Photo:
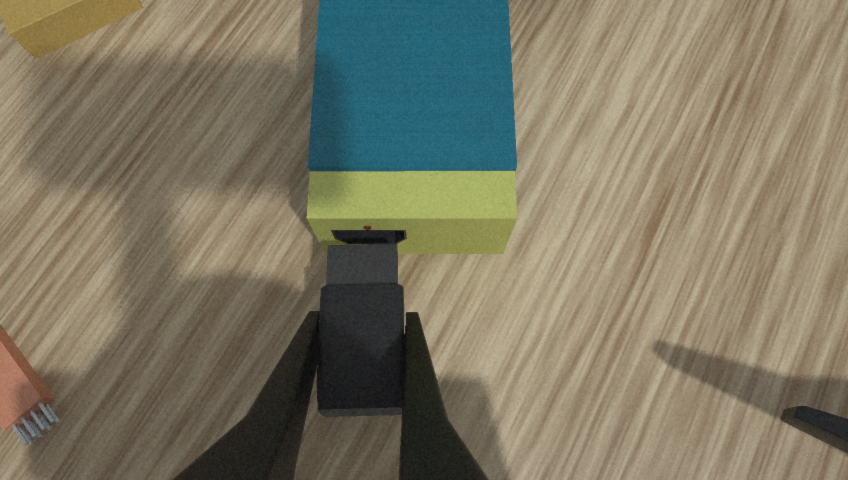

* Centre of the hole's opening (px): (370, 237)
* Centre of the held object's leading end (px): (363, 251)
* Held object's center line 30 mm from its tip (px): (362, 370)
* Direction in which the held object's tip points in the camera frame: [-0.03, -0.91, 0.41]
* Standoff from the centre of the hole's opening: 4 mm
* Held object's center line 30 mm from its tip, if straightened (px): (359, 372)
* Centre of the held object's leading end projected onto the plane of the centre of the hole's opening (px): (364, 237)
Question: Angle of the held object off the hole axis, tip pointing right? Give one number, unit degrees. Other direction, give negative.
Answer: -1
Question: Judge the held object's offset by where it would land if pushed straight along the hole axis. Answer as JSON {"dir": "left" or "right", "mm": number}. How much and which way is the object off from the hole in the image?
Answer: {"dir": "left", "mm": 2}
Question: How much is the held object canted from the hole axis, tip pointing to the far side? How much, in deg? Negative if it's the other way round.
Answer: 5
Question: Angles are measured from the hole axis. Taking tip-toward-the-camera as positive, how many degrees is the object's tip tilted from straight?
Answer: -5 degrees
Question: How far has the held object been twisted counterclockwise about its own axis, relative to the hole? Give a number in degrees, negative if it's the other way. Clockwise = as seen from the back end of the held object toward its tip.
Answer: -1
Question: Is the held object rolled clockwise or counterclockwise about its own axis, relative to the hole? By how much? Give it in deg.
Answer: Clockwise, 1 degree
